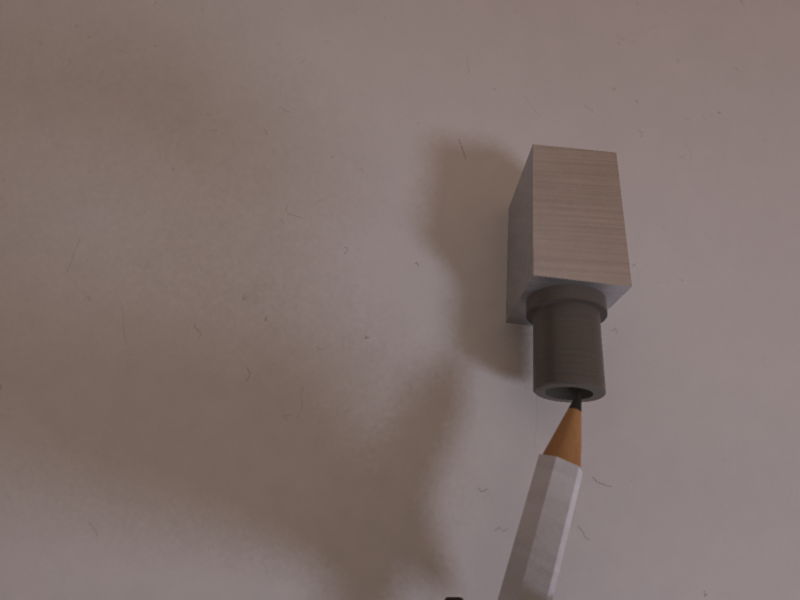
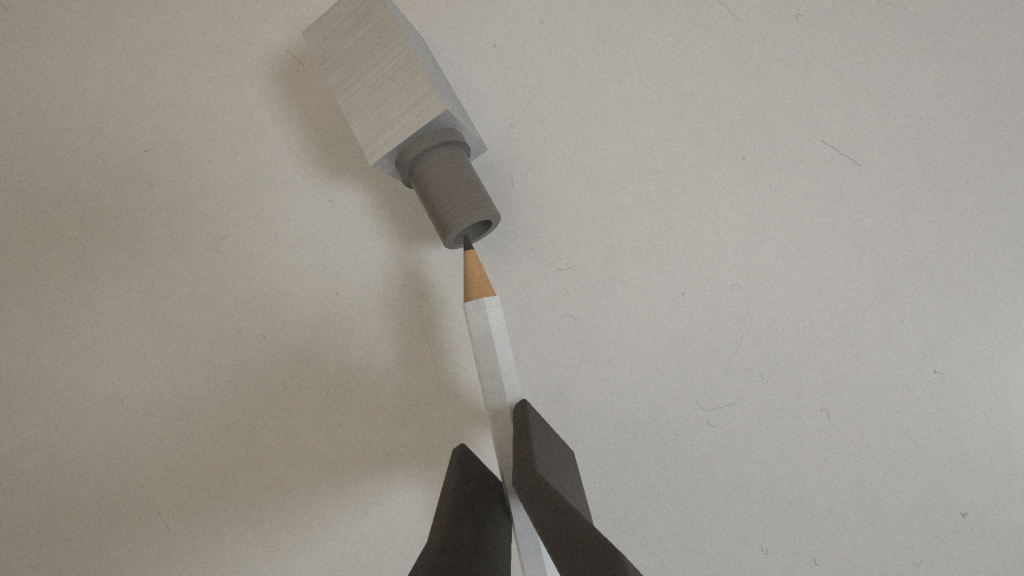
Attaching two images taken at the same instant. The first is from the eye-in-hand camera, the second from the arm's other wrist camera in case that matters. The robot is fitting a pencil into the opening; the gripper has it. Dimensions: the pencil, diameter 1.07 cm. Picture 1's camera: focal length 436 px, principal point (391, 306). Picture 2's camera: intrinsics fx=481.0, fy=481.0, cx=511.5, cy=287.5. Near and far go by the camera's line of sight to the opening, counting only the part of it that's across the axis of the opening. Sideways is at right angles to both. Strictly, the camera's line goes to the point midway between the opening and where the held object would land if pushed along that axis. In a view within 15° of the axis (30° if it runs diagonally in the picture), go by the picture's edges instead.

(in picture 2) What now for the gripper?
Swing the pencil's back end 15.4 degrees right and 4.6 degrees to the near side, pivoting on its leading end. Shift the pencil 2.3 mm right and 7.6 mm to the far side. Then push it straight in.
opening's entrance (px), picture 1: (568, 393)
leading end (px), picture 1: (579, 394)
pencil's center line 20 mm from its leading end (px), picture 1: (559, 470)
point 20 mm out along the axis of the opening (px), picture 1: (571, 470)
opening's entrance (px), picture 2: (473, 232)
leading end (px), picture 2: (465, 235)
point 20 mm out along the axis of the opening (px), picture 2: (506, 292)
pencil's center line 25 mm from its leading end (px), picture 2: (486, 324)
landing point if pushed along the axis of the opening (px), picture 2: (461, 228)
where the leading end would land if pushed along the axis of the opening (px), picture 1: (578, 385)
